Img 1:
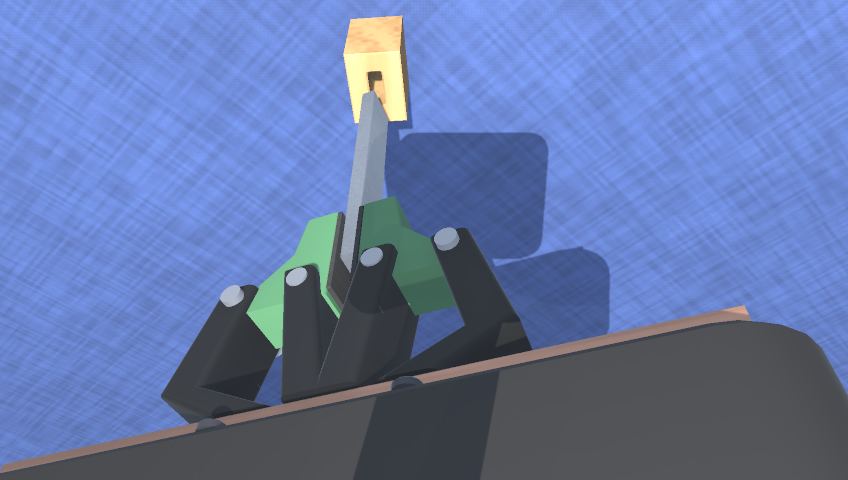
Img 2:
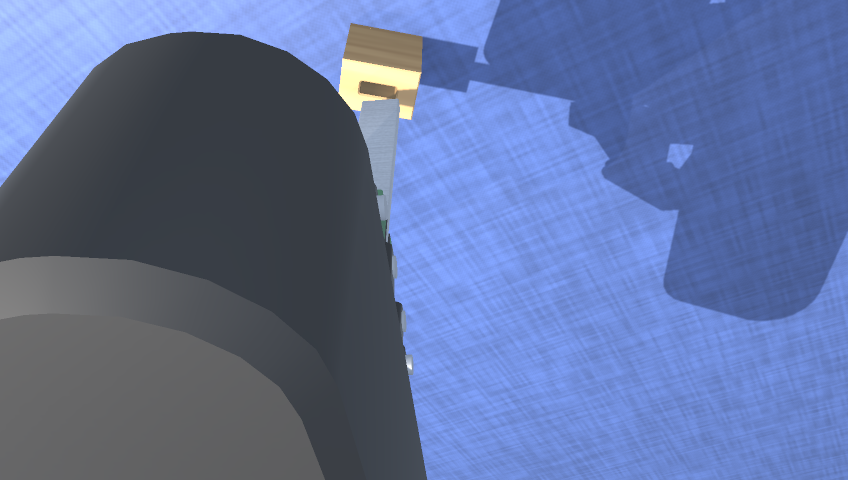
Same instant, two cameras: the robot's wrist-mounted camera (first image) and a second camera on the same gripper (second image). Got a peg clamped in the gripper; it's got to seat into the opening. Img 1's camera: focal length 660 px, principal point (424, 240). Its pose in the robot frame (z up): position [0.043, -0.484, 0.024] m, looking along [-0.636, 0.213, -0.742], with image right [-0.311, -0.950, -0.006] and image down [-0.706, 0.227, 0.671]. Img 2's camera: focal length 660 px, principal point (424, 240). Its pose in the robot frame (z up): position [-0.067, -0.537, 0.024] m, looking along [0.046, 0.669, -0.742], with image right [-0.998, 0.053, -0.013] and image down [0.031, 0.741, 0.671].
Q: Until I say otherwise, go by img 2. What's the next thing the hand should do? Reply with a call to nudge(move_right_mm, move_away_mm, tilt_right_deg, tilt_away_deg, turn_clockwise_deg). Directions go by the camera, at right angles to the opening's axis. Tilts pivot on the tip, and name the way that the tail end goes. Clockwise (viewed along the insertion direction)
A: nudge(-1.4, 0.0, 1, 0, 16)
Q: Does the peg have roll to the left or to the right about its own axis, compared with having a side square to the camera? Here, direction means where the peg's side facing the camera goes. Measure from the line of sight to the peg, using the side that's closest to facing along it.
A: left
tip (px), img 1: (375, 107)
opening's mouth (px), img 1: (376, 89)
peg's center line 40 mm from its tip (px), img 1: (366, 191)
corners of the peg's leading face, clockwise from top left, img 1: (361, 94), (374, 90), (388, 120), (376, 124)
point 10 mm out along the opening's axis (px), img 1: (374, 106)
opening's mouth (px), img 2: (378, 90)
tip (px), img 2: (381, 105)
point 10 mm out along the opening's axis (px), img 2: (376, 108)
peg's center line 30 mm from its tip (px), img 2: (373, 166)
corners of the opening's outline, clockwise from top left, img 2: (360, 81), (397, 88), (395, 100), (359, 93)
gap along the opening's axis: 8.1 mm
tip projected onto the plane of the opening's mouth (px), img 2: (382, 91)
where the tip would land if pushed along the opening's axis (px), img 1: (377, 93)
